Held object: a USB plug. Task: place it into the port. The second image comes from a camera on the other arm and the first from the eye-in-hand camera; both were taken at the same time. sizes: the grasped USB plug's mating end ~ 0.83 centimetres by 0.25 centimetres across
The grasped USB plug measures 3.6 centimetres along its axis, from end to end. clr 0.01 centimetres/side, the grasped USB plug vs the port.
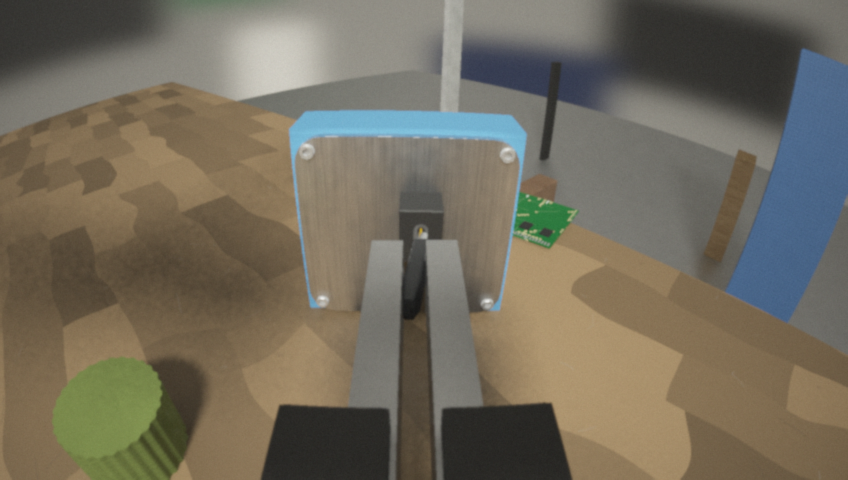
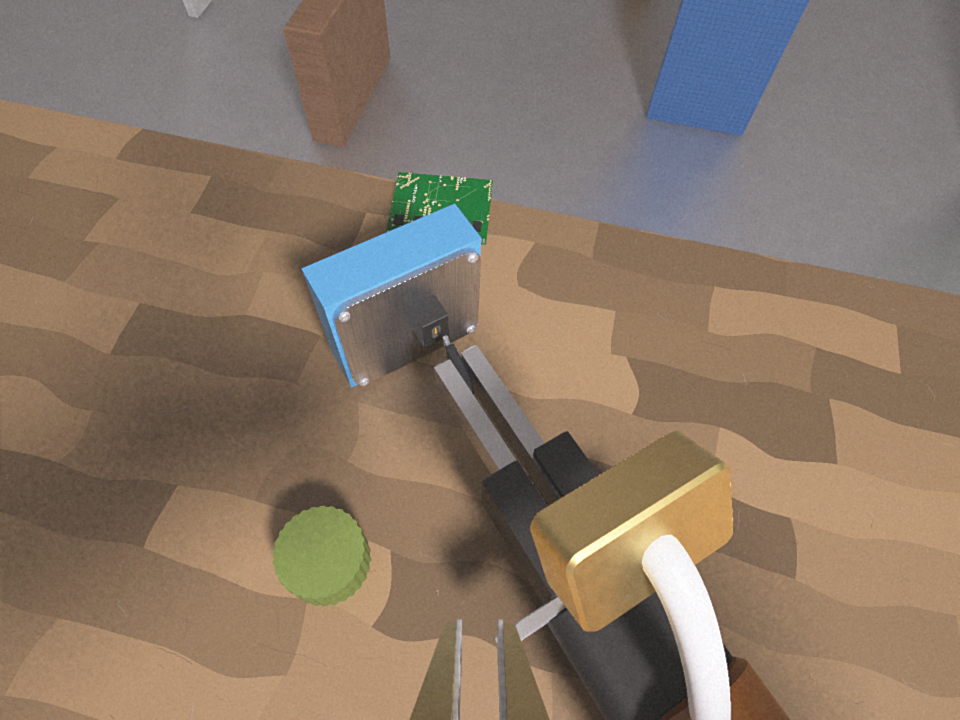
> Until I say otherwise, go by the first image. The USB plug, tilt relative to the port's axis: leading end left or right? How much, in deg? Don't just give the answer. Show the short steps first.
Leading end at (423, 242)
30 mm back along its center line: (411, 296)
If it were straight, that would be at (426, 297)
The difference has a component of 14.5 px left
At about 3.52 px/mm, that's 14.5 / 3.52 = 4.1 mm
Its back end leans asin(4.1 / 30) = 8° that way, so its leading end points right
Final answer: 8° right
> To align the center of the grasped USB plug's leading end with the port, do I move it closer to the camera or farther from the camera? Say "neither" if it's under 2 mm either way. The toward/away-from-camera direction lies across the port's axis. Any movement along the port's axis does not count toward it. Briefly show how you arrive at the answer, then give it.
The first image: leading end at (423, 242), port at (420, 237)
The second image: leading end at (445, 339), port at (436, 331)
Let g be the gap along the axis, d the offset away from the first image's camera, and s the offset to the right in the first image
s ≈ 1.1 mm
In the first image it looks 1.7 mm out along the axis: 0.51 g + 0.86 d - 0.01 s = 1.7
In the second image it looks 6.0 mm out along the axis: 0.88 g + 0.47 d + 0.1 s = 6.0
Solving: g = 8.2 mm, d = -2.9 mm
Final answer: Farther
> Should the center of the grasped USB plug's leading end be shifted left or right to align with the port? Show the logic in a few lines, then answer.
Leading end at (423, 242), port at (420, 237)
Gap along the axis ≈ 8.4 mm
Pushed straight in, it lands at (423, 230)
Its miss has a component of 3.0 px right
Scale that way ≈ 2.77 px/mm
Offset = 3.0 / 2.77 = 1.1 mm
Final answer: Left
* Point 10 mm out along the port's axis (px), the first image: (421, 252)
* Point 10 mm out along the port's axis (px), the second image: (445, 345)
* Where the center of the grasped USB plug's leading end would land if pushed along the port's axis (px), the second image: (437, 328)
